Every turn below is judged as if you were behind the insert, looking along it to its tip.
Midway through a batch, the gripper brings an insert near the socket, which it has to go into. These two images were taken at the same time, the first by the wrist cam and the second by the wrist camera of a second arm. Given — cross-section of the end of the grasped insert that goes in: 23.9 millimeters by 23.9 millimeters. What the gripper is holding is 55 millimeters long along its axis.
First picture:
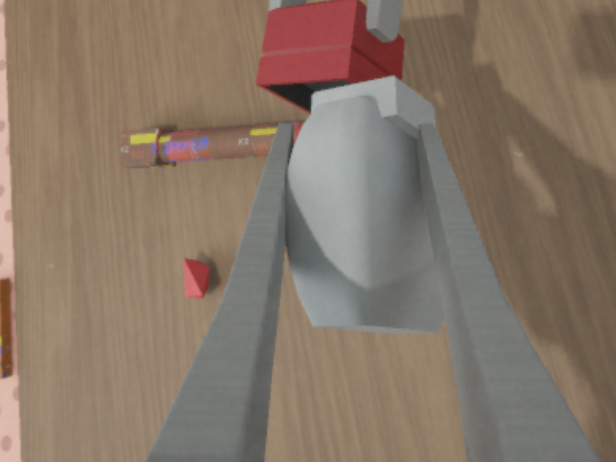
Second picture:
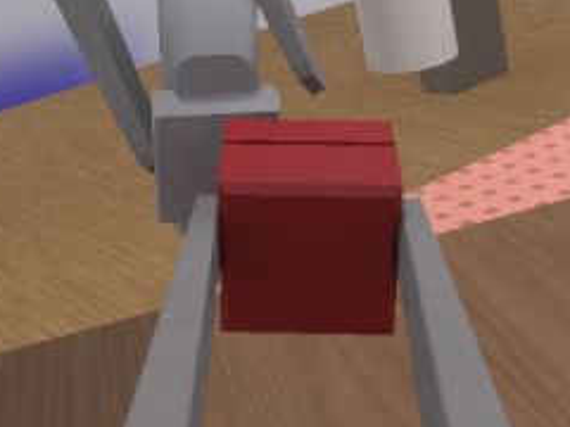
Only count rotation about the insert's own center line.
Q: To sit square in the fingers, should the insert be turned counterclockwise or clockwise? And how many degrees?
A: clockwise, 30 deg

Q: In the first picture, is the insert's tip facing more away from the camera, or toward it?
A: away
